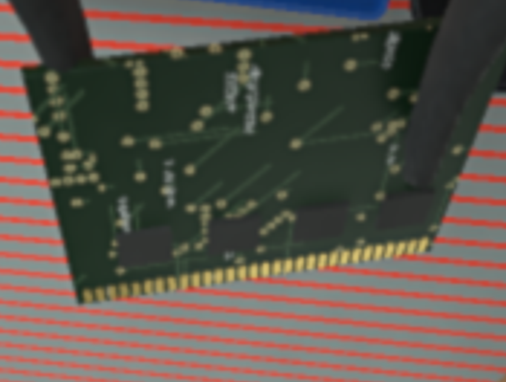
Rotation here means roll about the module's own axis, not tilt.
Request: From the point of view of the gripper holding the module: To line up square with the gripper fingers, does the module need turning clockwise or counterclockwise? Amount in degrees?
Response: 15 deg clockwise
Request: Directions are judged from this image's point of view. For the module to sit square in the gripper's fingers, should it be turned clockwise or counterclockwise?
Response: Clockwise
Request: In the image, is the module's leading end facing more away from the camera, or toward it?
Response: Away
